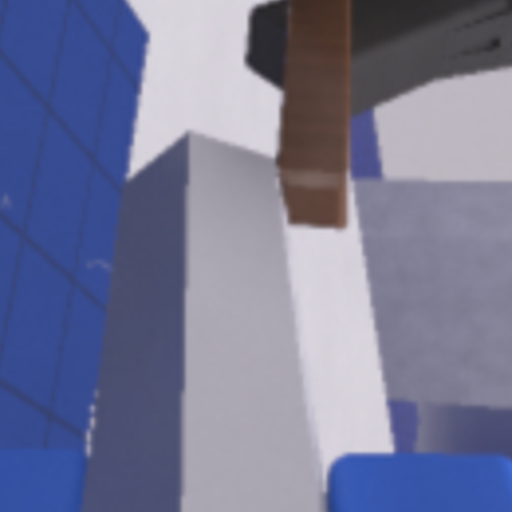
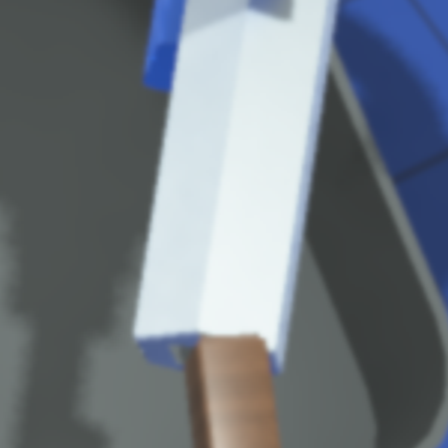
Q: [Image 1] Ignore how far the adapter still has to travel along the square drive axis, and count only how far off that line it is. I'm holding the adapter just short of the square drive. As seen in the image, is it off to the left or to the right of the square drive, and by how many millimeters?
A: To the left, 8.9 mm
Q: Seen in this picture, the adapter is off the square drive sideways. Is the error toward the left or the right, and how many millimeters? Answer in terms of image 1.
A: Toward the left, 8.9 mm
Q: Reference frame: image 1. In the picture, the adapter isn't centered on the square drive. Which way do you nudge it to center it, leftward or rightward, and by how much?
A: Rightward, 8.9 mm
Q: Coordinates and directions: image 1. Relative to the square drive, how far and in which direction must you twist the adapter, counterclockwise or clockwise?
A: Twist it 19° counterclockwise.
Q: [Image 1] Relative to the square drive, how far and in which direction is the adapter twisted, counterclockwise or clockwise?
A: It's twisted 19° clockwise.
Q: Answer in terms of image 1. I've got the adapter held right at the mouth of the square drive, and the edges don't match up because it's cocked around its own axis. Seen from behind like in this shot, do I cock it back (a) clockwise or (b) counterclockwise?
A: b
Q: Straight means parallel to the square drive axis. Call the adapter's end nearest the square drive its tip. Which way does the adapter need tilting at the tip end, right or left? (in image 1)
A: Right
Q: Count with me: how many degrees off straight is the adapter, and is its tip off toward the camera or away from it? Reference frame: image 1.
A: 14 degrees, away from the camera.
